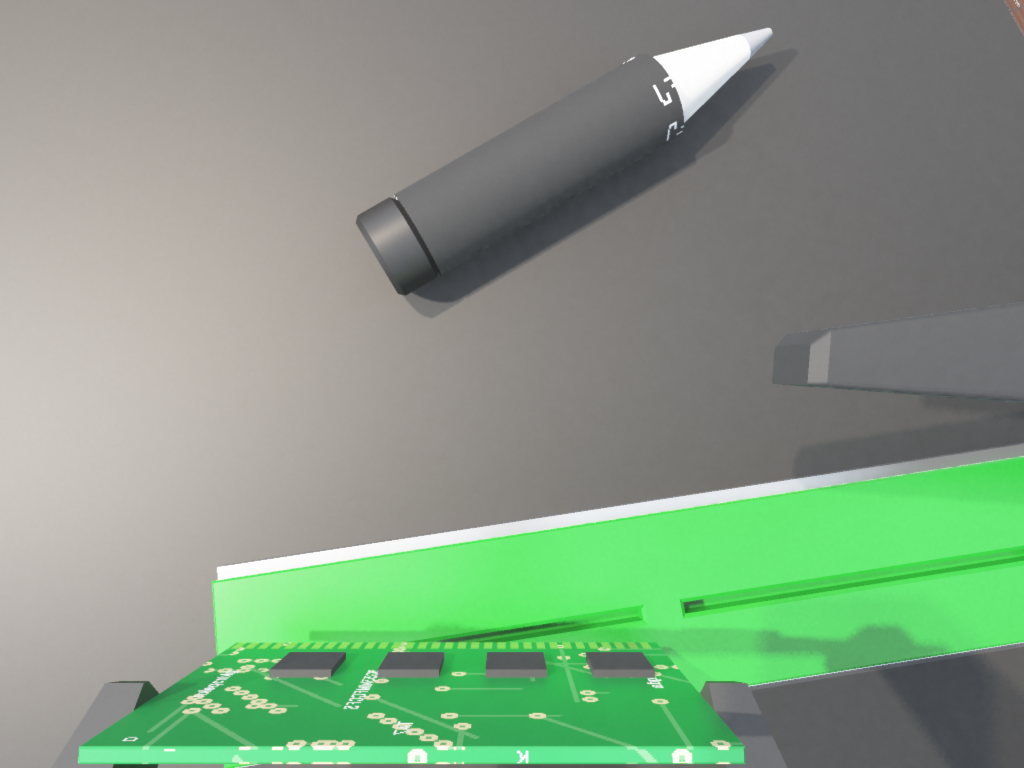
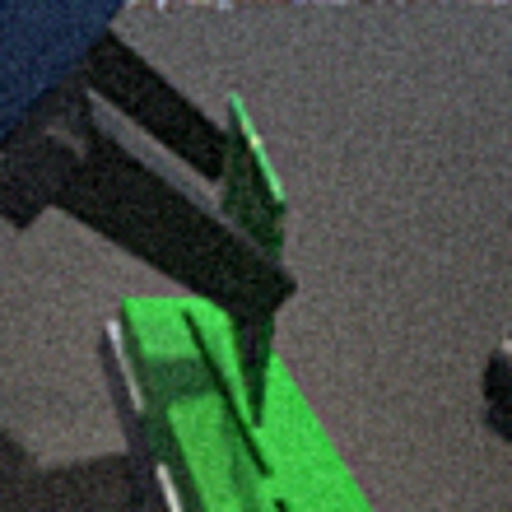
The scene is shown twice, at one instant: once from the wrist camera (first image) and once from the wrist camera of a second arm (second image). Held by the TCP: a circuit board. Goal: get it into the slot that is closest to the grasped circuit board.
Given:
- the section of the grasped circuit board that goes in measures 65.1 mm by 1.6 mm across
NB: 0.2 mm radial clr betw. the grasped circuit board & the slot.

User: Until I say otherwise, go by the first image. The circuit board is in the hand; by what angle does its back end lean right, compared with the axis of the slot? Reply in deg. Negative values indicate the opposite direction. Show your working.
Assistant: Leading end at (446, 647)
30 mm back along its center line: (425, 713)
If it were straight, that would be at (424, 691)
The difference has a component of 1.5 px right
At about 8.74 px/mm, that's 1.5 / 8.74 = 0.2 mm
Its back end leans asin(0.2 / 30) = 0° that way
Final answer: 0

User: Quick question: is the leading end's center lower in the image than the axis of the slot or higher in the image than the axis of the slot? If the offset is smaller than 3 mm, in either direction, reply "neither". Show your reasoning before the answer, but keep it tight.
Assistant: Leading end at (446, 647), slot at (452, 644)
Gap along the axis ≈ 10.1 mm
Pushed straight in, it lands at (451, 637)
Its miss has a component of 7.5 px up in the image
Scale that way ≈ 6.22 px/mm
Offset = 7.5 / 6.22 = 1.2 mm
Final answer: neither

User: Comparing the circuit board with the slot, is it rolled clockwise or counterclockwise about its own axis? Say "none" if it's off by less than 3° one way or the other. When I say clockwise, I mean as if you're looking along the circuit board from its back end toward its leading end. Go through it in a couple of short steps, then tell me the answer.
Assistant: Across its leading end, its midline runs from (244, 647) to (648, 647)
Matched to the slot, that would run from (245, 678) to (645, 616)
So it's rolled about 9° clockwise
Final answer: clockwise

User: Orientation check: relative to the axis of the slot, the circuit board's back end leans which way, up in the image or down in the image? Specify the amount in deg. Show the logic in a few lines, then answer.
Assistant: Leading end at (446, 647)
30 mm back along its center line: (425, 713)
If it were straight, that would be at (424, 691)
The difference has a component of 21.7 px down in the image
At about 9.34 px/mm, that's 21.7 / 9.34 = 2.3 mm
Its back end leans asin(2.3 / 30) = 4° that way, so its leading end points up in the image
Final answer: 4° down

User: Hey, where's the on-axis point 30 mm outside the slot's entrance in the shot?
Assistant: (434, 683)

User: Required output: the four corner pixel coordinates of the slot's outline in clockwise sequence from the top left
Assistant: (264, 668), (636, 610), (639, 621), (265, 680)

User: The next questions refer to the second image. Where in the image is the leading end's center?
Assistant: (234, 340)

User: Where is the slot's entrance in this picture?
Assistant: (221, 383)

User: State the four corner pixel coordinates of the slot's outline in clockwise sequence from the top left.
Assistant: (182, 312), (190, 312), (270, 472), (261, 473)

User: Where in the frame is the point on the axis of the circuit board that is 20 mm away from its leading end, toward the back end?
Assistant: (243, 248)

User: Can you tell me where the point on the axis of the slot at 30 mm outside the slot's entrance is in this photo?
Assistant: (245, 249)

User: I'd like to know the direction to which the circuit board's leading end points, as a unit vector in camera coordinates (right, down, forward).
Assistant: [-0.09, 0.90, 0.42]

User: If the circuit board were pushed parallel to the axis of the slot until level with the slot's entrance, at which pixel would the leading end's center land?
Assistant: (226, 383)

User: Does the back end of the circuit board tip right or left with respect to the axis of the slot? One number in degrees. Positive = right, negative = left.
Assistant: -4

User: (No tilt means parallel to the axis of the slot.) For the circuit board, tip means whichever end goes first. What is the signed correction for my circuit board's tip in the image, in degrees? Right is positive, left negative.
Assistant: -4°
